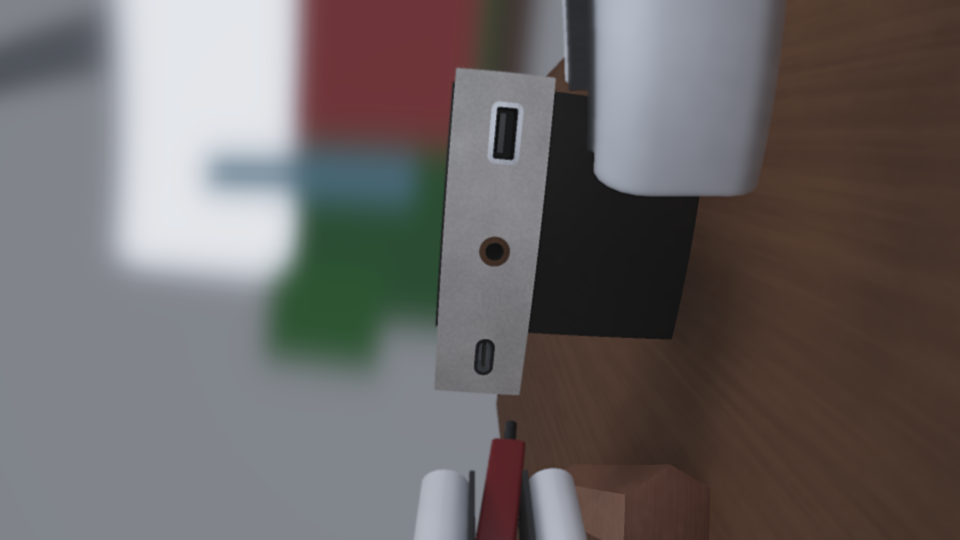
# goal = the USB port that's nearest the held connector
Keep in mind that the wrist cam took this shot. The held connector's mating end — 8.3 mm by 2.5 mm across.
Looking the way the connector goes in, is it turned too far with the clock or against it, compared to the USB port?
Against it
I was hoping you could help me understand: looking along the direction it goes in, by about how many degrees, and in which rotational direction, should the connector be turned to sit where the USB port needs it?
5° clockwise
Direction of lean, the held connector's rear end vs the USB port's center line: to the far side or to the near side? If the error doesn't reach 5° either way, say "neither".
Far side
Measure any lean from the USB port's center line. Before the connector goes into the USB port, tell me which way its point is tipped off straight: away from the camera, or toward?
Toward
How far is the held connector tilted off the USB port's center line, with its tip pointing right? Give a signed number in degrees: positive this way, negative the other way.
10
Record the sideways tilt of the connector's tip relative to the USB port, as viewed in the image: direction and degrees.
Right, 10°
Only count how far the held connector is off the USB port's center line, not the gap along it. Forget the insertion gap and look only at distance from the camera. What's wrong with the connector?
Too far from the camera.
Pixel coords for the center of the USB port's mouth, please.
(484,357)
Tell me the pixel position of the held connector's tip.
(511,431)
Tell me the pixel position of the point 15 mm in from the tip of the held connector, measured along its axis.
(504,486)
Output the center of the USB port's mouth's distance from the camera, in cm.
12.6 cm
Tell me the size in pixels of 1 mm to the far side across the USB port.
3.3
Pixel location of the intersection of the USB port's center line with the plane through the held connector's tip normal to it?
(487,411)
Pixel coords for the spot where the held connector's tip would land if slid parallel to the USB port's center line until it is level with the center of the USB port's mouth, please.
(503,375)
